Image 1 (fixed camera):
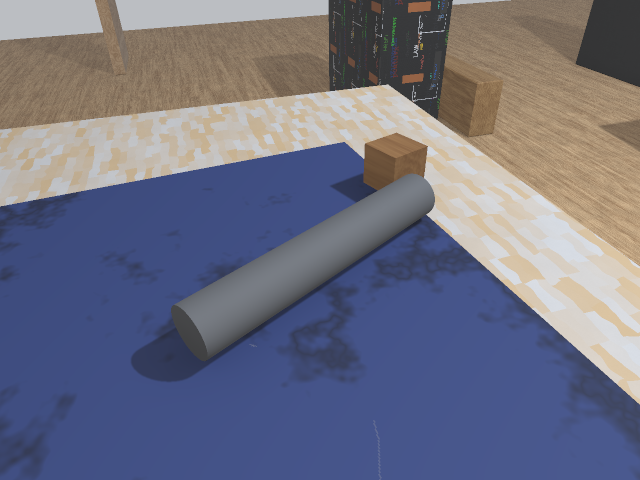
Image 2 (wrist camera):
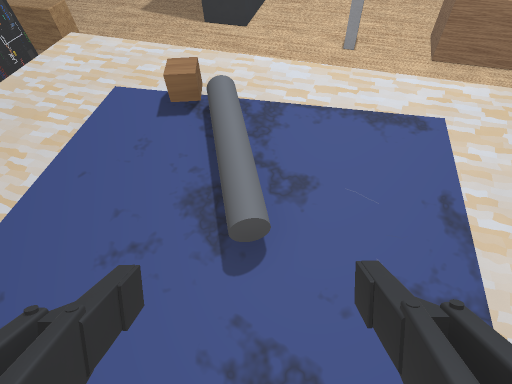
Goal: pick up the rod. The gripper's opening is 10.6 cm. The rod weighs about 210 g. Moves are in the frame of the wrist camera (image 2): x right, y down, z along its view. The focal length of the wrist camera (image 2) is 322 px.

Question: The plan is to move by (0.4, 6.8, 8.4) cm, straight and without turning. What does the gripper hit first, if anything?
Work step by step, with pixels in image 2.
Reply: Path of the gripper's tip: (247, 283) to (255, 341)
Height above the table: 10.1 cm to -0.7 cm
After 9.3 cm, a finger hits the table at (169, 350).
Answer: The table

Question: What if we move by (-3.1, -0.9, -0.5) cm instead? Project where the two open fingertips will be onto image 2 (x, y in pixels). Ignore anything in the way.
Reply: (76, 269) and (293, 266)

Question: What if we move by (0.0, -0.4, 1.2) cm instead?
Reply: (150, 271) and (347, 268)
